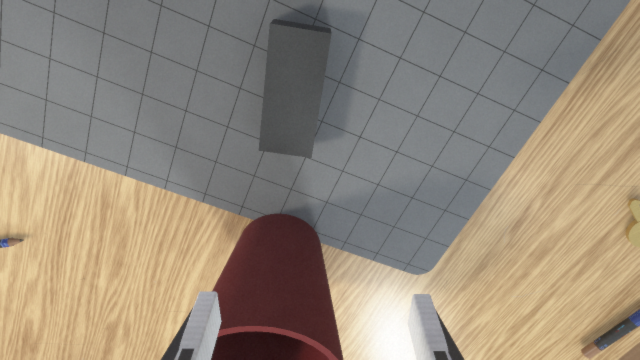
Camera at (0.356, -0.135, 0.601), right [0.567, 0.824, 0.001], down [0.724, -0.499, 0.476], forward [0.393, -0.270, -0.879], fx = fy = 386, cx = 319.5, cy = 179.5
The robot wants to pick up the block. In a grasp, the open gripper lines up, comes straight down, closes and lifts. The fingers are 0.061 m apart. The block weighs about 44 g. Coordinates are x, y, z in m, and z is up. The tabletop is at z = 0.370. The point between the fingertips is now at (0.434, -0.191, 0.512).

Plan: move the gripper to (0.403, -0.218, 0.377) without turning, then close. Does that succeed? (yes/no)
no
